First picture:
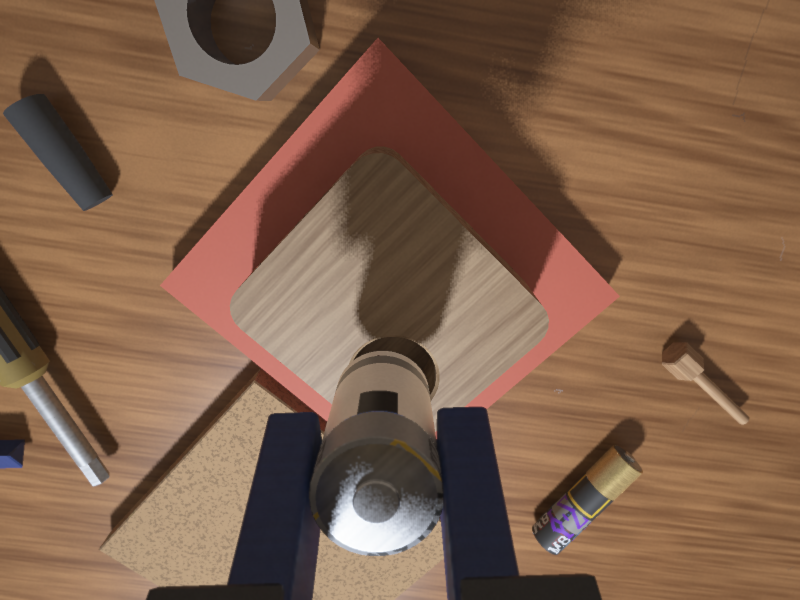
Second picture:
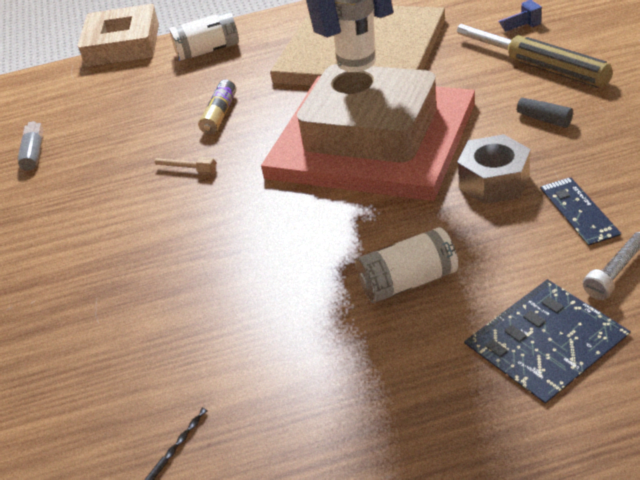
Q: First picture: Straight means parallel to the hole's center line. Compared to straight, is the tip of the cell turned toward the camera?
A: No
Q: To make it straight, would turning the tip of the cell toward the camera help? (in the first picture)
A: Yes
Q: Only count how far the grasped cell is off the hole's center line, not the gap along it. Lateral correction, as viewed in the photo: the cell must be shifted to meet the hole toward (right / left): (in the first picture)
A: Right
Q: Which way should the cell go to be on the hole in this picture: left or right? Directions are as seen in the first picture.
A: right
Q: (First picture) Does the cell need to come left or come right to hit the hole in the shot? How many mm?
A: Right, 2.9 mm
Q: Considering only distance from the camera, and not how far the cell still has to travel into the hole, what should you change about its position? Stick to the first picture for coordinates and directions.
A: Move it farther from the camera
